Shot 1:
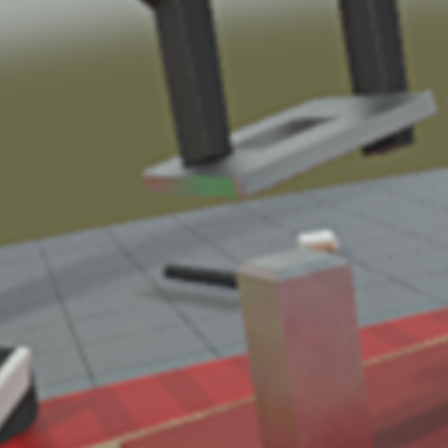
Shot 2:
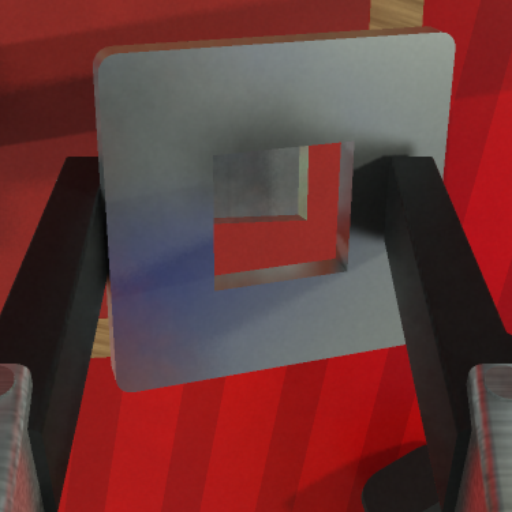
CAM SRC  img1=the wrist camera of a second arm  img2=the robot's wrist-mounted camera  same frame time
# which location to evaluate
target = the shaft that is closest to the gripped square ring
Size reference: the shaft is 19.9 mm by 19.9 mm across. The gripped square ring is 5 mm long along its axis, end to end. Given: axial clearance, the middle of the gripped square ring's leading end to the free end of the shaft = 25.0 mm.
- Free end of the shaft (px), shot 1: (291, 258)
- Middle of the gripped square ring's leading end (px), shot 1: (286, 152)
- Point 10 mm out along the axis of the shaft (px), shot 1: (285, 216)
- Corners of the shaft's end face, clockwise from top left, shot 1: (245, 261), (303, 247), (338, 254), (278, 269)
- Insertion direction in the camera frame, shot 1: [0.12, 0.95, 0.30]
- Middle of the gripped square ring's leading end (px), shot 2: (273, 204)
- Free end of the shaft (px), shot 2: (254, 174)
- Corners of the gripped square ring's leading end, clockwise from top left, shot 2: (91, 46), (440, 24), (414, 326), (111, 378)
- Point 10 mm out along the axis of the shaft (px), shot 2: (261, 194)
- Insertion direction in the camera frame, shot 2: [-0.11, -0.35, 0.93]
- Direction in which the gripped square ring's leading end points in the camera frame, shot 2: [-0.31, -0.36, 0.88]
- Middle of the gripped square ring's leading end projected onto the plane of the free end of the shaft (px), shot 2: (254, 152)
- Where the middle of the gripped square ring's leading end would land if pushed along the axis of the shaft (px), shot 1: (300, 260)
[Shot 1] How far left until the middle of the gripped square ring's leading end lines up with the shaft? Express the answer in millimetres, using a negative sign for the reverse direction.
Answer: 2.0
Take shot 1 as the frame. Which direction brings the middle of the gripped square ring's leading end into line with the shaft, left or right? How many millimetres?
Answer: Left, 2.0 mm
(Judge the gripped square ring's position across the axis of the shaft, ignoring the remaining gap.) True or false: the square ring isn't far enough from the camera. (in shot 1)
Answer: True
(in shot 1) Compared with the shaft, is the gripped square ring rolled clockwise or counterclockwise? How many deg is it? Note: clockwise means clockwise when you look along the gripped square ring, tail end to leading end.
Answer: 0 degrees
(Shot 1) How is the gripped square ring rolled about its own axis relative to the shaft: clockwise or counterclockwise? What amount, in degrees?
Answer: 0 degrees
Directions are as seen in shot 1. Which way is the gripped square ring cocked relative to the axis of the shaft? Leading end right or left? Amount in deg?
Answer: Right, 11 degrees
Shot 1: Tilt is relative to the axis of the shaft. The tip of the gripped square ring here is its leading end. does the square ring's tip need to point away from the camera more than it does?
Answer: no
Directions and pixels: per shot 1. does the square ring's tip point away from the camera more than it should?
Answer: yes
